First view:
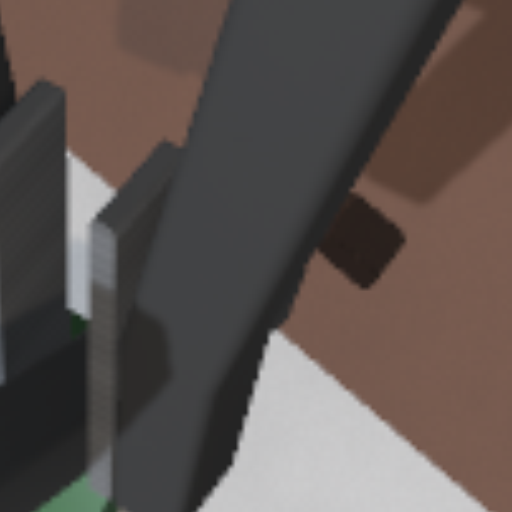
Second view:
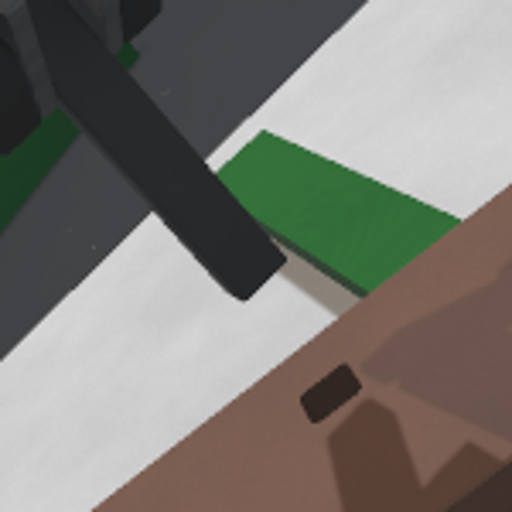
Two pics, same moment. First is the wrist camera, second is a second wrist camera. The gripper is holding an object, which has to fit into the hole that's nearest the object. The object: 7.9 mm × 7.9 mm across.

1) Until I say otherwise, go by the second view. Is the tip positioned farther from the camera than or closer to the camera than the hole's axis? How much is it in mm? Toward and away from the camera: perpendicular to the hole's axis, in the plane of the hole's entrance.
0.2 mm farther
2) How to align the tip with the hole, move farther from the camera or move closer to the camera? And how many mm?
0.2 mm closer
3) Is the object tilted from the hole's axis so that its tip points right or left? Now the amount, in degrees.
1° right
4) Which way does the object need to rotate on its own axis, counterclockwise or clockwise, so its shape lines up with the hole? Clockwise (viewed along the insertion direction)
Clockwise
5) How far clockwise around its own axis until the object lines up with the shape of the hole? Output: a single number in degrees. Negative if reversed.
14
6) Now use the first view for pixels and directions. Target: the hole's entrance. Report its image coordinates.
(359, 241)
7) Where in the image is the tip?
(262, 278)
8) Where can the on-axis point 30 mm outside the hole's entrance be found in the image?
(244, 320)
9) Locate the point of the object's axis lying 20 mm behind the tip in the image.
(175, 339)
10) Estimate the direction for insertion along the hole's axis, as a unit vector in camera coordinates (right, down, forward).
[0.49, -0.41, 0.77]
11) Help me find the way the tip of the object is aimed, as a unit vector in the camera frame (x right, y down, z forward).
[0.48, -0.42, 0.77]
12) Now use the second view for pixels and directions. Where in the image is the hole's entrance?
(329, 393)
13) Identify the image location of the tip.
(255, 274)
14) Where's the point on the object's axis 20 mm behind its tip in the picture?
(155, 160)
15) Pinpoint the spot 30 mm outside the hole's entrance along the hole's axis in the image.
(192, 234)
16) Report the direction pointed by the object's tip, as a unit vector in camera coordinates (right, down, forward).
[0.62, 0.68, 0.38]
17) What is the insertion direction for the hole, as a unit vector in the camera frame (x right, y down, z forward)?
[0.61, 0.69, 0.39]
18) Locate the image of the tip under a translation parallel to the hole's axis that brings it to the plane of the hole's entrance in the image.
(344, 379)
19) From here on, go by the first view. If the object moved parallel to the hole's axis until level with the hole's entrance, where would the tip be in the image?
(338, 228)
